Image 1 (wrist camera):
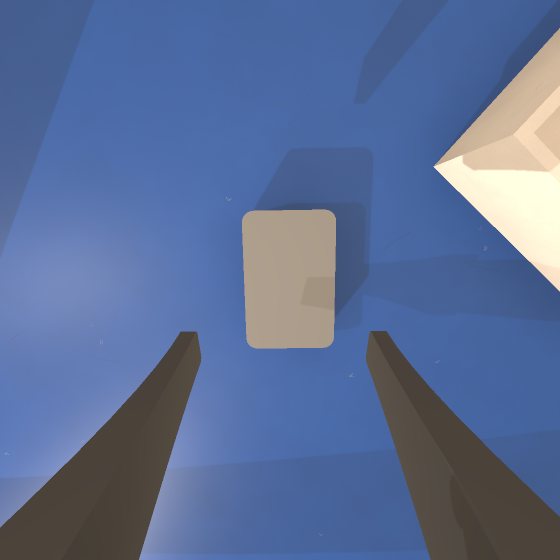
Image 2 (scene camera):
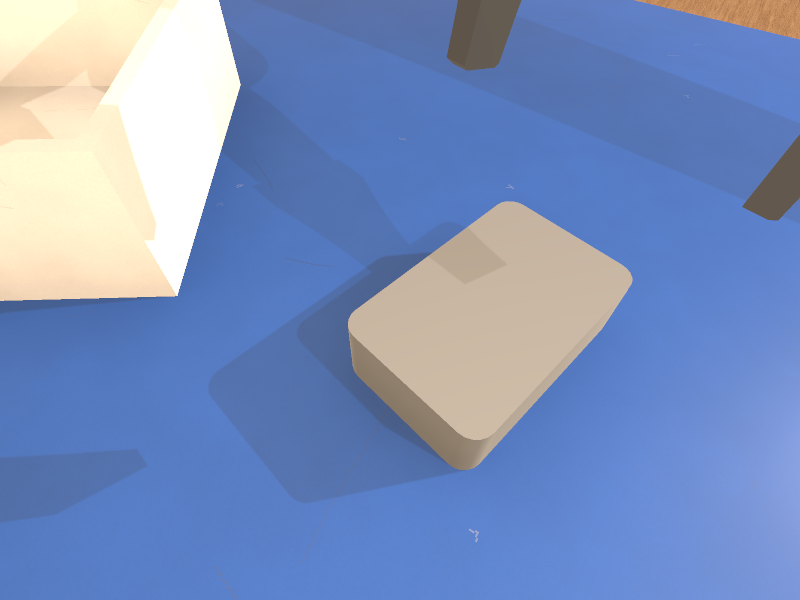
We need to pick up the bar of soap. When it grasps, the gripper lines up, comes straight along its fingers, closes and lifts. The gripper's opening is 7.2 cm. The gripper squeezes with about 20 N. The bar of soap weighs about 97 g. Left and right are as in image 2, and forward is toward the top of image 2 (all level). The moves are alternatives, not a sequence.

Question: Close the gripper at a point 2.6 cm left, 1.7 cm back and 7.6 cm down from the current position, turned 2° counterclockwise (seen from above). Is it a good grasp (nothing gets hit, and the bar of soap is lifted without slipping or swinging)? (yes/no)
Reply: yes

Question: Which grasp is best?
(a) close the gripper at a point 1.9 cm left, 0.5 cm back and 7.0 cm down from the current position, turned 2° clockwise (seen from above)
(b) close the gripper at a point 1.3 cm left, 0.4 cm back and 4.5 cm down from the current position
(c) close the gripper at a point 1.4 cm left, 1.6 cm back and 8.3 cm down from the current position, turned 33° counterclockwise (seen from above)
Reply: (a)

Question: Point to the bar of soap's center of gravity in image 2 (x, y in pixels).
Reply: (489, 320)

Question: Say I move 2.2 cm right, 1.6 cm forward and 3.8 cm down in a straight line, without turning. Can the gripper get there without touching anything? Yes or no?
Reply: Yes

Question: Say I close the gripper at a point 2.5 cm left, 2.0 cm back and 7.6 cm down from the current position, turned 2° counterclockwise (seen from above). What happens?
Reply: It's held firmly, and lifts cleanly.

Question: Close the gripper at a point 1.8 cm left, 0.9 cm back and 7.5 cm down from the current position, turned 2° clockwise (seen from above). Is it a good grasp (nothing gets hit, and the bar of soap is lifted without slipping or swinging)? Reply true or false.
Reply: true

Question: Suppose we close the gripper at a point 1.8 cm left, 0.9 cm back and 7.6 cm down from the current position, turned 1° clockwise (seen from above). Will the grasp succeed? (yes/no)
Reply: yes

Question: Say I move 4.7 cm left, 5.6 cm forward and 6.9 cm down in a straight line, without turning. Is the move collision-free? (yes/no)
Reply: no

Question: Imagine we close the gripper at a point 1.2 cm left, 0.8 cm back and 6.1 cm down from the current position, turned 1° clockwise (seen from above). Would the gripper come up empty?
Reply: No
